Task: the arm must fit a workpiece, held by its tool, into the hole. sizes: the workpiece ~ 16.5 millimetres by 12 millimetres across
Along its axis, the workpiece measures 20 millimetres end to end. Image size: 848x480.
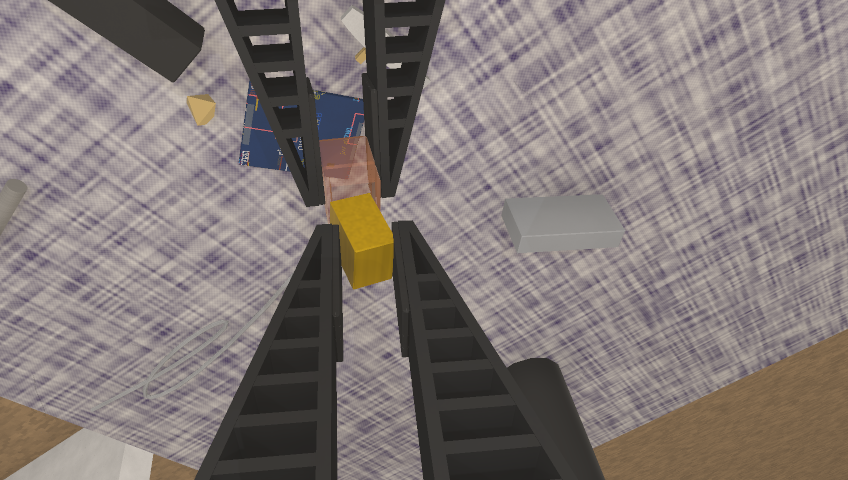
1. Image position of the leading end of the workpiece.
(348, 216)

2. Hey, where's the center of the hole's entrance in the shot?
(354, 207)

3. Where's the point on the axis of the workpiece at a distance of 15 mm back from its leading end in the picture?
(367, 252)

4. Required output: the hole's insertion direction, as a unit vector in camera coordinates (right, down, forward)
[-0.24, -0.67, 0.70]

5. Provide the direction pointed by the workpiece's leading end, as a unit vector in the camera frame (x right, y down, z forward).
[-0.42, -0.70, 0.57]

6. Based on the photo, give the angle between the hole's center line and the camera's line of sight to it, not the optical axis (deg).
40 degrees

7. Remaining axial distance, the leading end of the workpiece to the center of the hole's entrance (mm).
3.8 mm

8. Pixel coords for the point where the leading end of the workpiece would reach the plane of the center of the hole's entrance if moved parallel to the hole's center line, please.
(347, 208)

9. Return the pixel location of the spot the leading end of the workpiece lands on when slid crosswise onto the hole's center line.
(356, 215)

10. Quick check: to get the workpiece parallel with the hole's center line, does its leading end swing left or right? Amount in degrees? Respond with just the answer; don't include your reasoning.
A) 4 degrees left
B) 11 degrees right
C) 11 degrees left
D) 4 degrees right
B

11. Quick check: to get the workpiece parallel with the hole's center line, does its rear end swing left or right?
left

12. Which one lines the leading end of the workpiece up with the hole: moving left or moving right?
right

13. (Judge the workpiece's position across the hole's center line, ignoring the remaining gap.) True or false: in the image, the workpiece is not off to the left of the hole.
False

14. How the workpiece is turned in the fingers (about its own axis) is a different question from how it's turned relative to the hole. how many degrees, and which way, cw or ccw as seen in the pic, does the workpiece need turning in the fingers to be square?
4° ccw

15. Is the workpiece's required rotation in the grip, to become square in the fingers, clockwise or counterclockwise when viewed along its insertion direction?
Counterclockwise

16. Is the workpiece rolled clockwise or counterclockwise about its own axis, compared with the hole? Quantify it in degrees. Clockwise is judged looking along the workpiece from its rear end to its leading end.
clockwise, 2 degrees

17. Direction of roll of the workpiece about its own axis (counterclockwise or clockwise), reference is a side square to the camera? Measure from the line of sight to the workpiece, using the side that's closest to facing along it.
clockwise

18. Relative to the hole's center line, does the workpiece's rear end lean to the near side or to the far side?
far side

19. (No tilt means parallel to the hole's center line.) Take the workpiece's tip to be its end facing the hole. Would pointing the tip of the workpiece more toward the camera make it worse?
Yes

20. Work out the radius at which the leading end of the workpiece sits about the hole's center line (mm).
2.2 mm

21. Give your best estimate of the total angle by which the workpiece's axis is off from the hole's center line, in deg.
13 degrees
